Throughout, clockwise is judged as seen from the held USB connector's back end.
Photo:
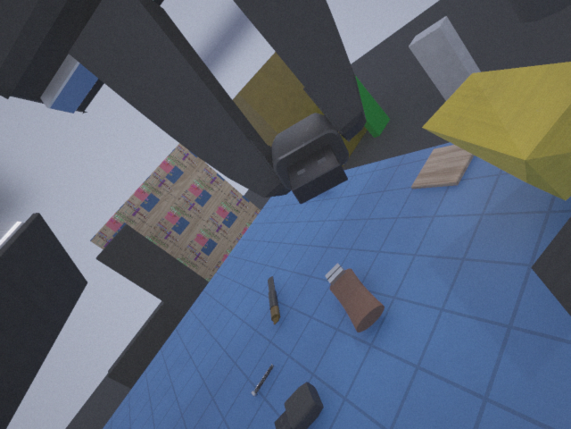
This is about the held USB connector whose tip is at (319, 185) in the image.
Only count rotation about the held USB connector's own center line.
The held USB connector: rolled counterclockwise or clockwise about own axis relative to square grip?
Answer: counterclockwise
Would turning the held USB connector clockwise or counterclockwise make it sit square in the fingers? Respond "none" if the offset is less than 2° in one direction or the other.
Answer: clockwise
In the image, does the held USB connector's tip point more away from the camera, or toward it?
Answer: toward
